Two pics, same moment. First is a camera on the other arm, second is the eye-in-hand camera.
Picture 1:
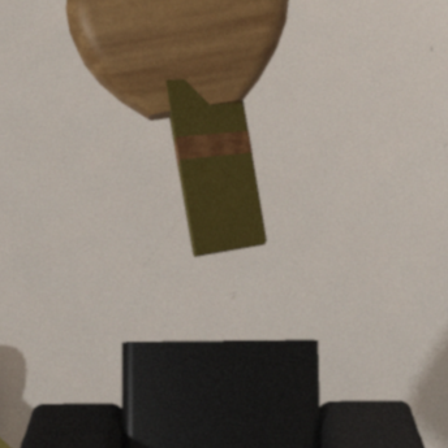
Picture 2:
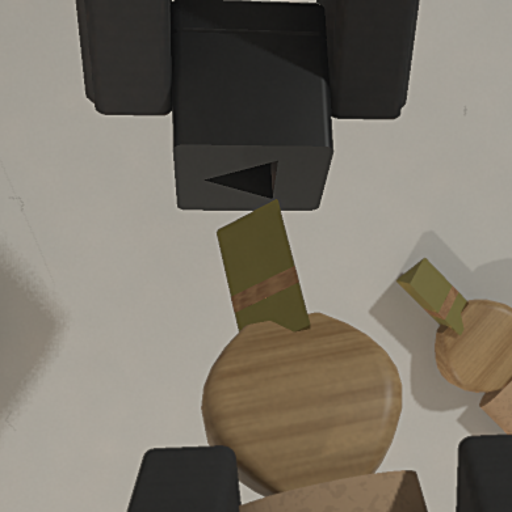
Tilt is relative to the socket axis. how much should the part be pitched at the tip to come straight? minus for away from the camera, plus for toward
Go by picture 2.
+10°
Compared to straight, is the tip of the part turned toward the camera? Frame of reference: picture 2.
No
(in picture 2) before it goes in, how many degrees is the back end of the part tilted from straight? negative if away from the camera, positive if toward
+10°
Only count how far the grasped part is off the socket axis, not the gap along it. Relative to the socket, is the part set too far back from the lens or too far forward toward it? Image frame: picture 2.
Too far forward toward the lens, 8 mm.
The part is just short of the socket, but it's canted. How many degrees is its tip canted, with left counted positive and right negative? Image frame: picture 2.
+10°
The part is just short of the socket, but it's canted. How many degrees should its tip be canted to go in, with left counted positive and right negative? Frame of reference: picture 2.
-10°
